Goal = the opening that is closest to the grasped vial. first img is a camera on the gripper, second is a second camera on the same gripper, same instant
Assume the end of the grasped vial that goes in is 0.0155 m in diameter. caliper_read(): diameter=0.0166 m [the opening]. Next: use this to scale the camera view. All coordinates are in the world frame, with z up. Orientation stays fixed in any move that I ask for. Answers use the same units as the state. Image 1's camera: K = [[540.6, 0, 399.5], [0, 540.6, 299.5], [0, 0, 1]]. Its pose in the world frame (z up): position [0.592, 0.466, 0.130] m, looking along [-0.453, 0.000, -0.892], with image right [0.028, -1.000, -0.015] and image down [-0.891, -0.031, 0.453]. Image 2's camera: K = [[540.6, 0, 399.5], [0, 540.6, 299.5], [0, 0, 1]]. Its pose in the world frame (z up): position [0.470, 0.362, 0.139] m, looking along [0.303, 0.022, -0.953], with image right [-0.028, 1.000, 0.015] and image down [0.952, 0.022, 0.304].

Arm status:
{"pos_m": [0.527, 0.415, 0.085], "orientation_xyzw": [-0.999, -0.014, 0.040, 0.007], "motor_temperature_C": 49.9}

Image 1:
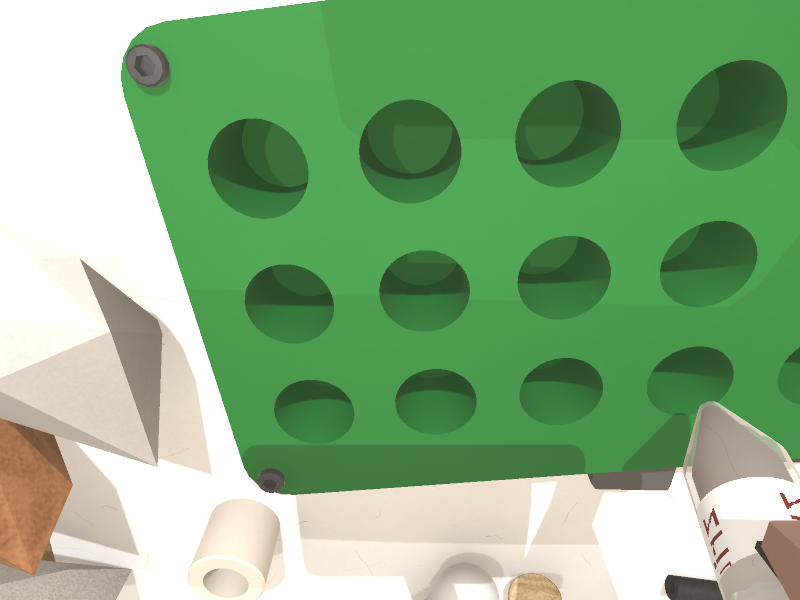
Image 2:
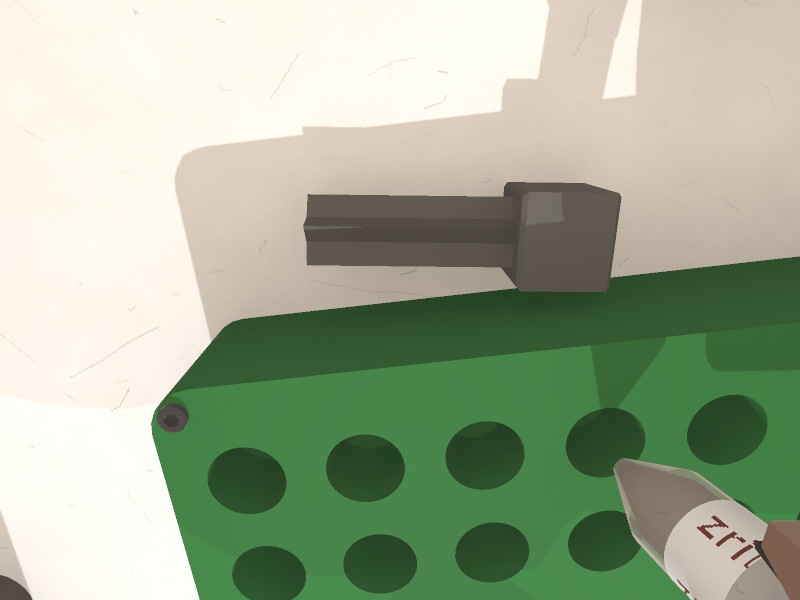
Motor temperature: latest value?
49.9 C

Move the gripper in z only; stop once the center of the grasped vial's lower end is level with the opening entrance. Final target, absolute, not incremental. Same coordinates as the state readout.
[0.527, 0.415, 0.077]
